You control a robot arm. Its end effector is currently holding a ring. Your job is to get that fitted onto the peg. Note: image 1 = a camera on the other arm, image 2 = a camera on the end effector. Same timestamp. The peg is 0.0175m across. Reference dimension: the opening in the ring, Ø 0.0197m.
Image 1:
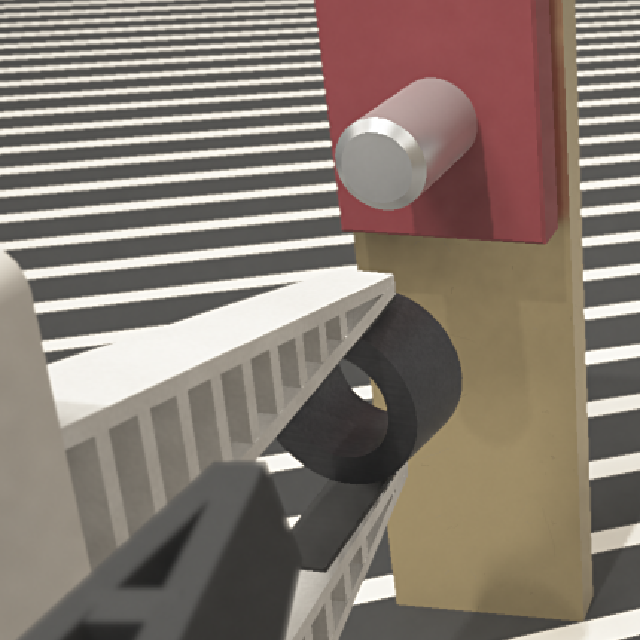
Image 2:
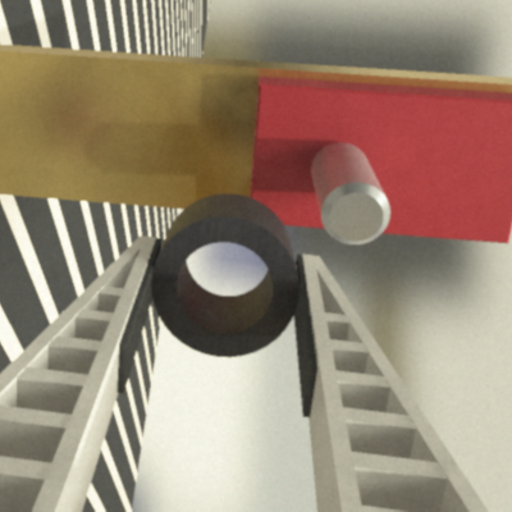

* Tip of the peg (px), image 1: (376, 167)
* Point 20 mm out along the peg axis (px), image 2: (369, 254)
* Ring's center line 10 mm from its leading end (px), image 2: (226, 272)
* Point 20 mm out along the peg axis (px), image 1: (335, 200)
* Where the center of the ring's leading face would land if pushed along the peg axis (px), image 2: (231, 224)
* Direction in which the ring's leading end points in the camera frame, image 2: [0.07, -0.15, 0.99]
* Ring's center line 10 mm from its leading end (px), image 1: (360, 386)
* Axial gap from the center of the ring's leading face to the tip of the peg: 17 mm

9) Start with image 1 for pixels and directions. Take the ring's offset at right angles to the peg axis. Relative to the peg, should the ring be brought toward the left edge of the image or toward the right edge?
It should be brought toward the left edge.
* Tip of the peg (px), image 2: (356, 217)

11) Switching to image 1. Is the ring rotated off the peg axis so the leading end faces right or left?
Right

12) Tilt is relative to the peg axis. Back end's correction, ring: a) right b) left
a
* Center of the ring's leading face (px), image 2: (227, 256)
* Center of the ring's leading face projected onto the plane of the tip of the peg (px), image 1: (417, 327)

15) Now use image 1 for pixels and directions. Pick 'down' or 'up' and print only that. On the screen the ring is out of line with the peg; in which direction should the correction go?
up

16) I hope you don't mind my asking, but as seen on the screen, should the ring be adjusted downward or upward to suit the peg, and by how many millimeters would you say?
Upward, 32 mm
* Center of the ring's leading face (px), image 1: (386, 364)
